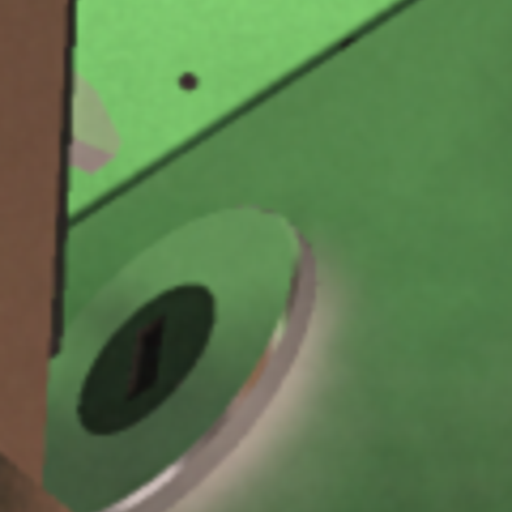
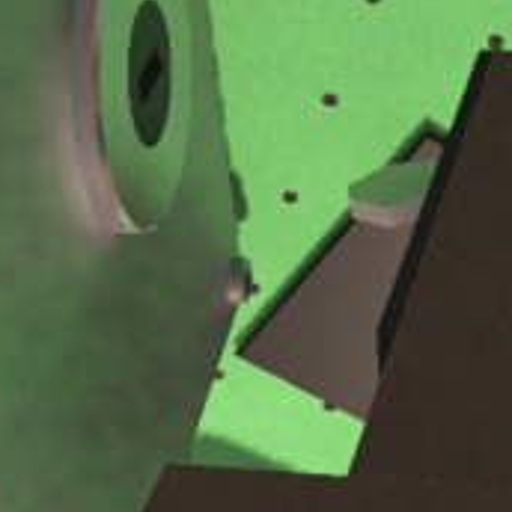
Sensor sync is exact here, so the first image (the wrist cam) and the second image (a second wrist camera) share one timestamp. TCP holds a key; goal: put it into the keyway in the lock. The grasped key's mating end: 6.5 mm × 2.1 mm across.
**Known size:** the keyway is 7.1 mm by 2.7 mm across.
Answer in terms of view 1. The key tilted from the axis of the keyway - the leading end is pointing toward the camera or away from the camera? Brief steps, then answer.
If it were straight, the key would be seen about 67° from end-on
It's seen about 76° from end-on
Its tail end leans 76 - 67 = 9° away from the camera, so its leading end points toward the camera
=> Toward
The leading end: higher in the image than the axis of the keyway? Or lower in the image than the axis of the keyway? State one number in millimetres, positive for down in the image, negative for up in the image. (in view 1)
-7.5
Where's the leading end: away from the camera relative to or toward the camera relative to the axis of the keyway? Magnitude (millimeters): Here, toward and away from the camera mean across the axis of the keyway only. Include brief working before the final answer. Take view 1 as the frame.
View 1: leading end at x=107, y=157, keyway at x=146, y=358
View 2: leading end at x=350, y=201, keyway at x=150, y=73
Let g be the gap along the axis, d the offset away from view 1's camera, and s the offset downward in view 1
s ≈ -7.5 mm
In view 1 it looks 10.0 mm out along the axis: 0.89 g + 0.45 d + 0.01 s = 10.0
In view 2 it looks 11.1 mm across the axis (down is positive): -0.88 d - 0.48 s = 11.1
Solving: g = 15.6 mm, d = -8.5 mm
=> 8.5 mm toward
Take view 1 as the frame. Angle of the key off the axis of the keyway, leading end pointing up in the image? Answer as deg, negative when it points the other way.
-2
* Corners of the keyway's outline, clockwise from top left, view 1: x=137, y=331, x=166, y=313, x=156, y=385, x=126, y=403
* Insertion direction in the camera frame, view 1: [0.66, 0.70, 0.27]
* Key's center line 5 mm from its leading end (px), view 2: x=410, y=193
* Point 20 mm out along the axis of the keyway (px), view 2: x=398, y=71
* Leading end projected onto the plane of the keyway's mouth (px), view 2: x=158, y=204
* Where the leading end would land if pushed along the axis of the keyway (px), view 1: x=267, y=314
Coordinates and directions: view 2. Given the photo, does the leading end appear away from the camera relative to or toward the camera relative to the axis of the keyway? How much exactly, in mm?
2.9 mm away
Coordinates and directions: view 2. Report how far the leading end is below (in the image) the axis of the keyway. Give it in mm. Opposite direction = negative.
11.0
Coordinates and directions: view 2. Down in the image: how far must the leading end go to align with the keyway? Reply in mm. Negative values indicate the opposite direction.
-11.0
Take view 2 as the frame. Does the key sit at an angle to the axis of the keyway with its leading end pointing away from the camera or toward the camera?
Toward
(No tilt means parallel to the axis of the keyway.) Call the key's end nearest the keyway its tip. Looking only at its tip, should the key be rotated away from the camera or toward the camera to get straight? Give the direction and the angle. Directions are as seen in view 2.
Away from the camera, 5°
